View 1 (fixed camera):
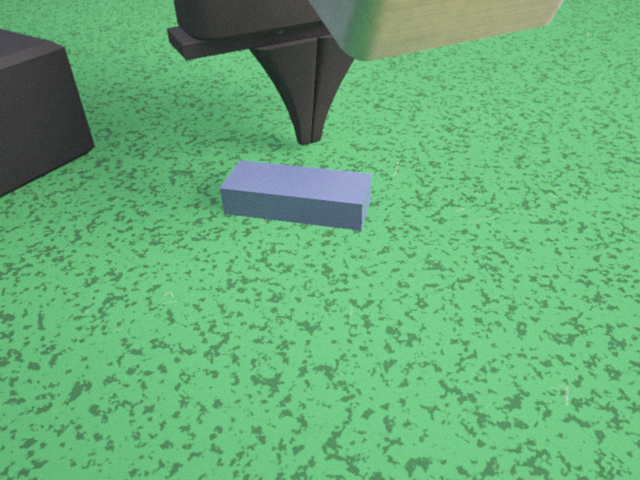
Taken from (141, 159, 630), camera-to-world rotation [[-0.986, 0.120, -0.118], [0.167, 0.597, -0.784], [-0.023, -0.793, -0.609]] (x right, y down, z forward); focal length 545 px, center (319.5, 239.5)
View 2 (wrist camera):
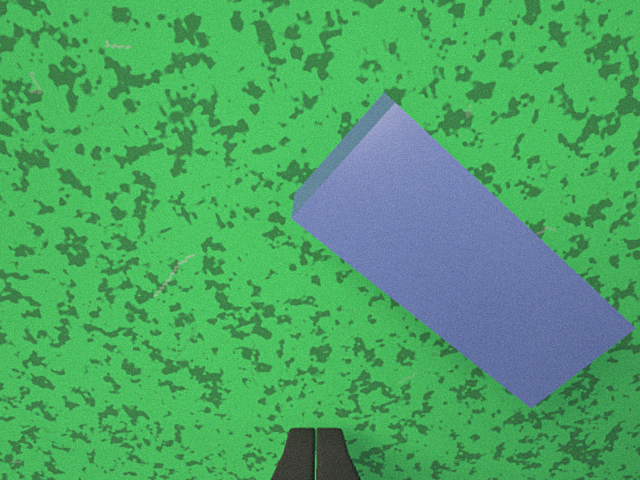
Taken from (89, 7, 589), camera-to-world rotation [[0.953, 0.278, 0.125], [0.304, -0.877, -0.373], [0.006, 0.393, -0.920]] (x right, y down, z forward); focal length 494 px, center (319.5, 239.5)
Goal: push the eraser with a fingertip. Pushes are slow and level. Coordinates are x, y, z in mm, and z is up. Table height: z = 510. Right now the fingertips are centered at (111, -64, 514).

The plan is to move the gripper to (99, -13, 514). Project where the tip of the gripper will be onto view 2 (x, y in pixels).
(340, 183)

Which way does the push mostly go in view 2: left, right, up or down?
up

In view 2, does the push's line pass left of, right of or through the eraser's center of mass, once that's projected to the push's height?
Left of it

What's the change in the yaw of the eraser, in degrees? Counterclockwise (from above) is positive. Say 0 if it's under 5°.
-23

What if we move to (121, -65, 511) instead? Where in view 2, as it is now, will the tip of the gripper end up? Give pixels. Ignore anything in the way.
(360, 437)
